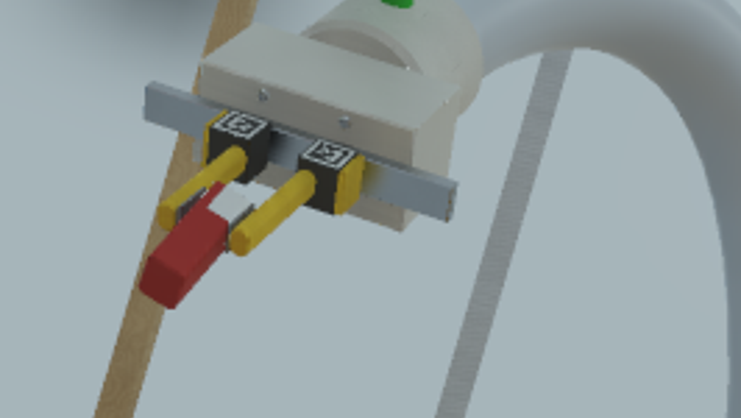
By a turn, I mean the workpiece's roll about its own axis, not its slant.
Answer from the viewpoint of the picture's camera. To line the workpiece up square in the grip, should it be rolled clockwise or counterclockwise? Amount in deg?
counterclockwise, 17°
